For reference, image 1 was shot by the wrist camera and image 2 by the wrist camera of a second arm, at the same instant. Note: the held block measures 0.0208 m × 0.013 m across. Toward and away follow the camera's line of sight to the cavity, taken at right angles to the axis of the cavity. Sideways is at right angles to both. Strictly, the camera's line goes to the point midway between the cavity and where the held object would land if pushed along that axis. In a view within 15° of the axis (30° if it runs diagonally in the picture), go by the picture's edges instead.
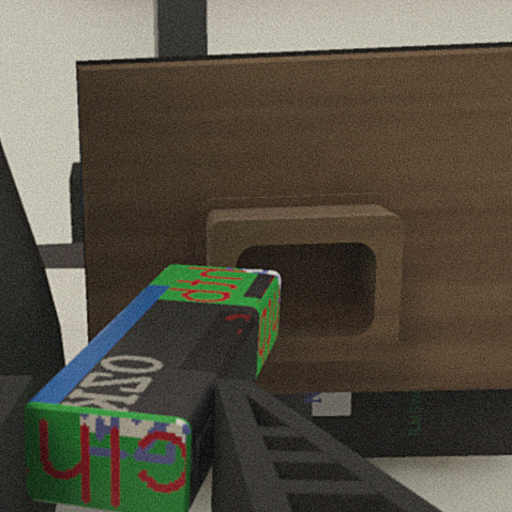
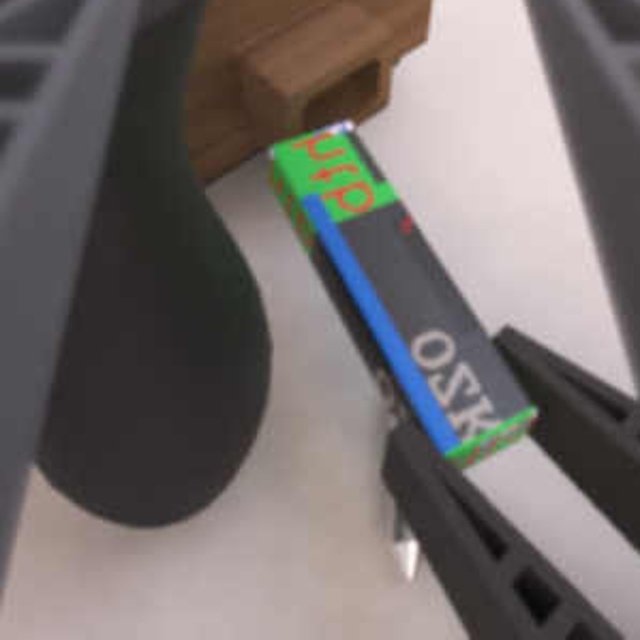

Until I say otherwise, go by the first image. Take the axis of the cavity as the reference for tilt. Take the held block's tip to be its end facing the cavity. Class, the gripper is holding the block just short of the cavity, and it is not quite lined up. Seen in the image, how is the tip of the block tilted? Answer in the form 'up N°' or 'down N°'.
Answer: up 4°
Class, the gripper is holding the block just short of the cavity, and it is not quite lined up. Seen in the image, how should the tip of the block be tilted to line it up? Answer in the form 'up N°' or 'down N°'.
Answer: down 4°
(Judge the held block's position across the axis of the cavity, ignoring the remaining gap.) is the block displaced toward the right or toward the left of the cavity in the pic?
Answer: toward the left
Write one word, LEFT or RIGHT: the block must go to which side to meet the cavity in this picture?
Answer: RIGHT
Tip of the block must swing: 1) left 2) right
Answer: 1
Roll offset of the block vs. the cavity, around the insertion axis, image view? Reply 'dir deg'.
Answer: cw 2
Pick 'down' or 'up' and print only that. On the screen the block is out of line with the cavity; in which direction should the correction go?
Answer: up
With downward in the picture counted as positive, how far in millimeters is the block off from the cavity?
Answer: +1.0 mm
